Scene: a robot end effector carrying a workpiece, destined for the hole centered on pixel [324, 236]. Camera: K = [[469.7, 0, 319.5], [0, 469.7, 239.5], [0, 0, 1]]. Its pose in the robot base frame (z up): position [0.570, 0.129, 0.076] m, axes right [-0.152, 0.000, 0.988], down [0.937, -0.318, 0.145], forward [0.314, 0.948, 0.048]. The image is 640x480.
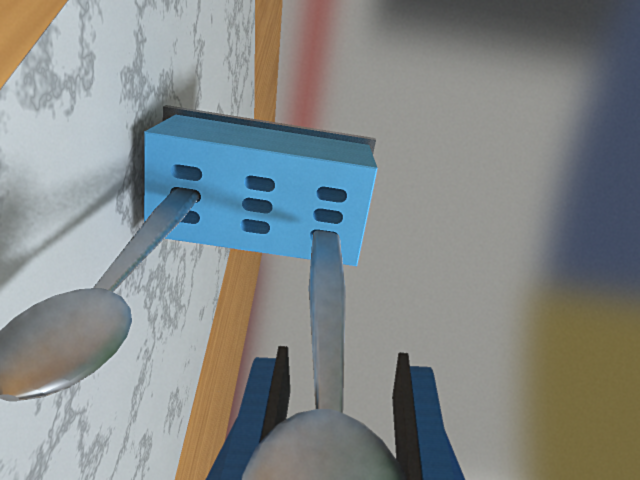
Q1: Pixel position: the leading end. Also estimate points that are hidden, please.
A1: [326, 234]
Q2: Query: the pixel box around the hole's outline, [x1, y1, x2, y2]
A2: [309, 229, 339, 244]
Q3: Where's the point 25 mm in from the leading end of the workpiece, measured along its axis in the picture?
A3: [326, 253]
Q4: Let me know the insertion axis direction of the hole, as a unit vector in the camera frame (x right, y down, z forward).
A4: [0.01, -0.41, 0.91]
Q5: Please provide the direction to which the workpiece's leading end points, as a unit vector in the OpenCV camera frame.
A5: [0.01, -0.30, 0.95]
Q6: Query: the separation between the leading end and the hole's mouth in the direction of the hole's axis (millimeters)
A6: 8.3
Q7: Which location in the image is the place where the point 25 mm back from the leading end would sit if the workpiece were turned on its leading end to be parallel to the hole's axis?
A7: [326, 259]
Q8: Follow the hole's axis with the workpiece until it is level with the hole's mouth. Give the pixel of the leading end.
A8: [326, 227]
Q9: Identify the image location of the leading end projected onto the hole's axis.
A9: [324, 244]
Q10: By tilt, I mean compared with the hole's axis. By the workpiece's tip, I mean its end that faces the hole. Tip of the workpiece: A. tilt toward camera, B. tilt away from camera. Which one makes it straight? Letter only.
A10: A
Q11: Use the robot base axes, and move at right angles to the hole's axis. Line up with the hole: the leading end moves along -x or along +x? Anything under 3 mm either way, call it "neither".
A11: +x
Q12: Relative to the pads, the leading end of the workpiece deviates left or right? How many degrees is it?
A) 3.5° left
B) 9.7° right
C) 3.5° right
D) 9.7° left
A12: A
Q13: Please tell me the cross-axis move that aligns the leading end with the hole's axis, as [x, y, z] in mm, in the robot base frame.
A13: [4.8, 0.5, -0.1]
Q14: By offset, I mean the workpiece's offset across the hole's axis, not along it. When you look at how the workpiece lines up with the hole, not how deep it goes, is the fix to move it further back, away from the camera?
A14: Yes
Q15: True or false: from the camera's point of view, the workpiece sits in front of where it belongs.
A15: True
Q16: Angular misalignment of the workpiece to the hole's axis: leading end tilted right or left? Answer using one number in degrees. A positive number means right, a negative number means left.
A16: -0.4
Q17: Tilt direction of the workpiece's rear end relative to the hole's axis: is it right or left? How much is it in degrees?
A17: 0.4° right
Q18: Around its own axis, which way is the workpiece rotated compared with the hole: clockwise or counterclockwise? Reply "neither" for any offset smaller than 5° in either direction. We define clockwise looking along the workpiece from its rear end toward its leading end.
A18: neither
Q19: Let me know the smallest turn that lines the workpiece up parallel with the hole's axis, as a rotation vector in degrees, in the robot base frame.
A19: [-1, 0, 6]
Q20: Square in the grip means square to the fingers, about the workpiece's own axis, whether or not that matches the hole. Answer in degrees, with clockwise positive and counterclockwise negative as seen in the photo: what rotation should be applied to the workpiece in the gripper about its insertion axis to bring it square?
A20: -8.9°
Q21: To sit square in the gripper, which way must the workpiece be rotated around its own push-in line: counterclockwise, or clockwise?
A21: It must be rotated counterclockwise, by 8.9 degrees.
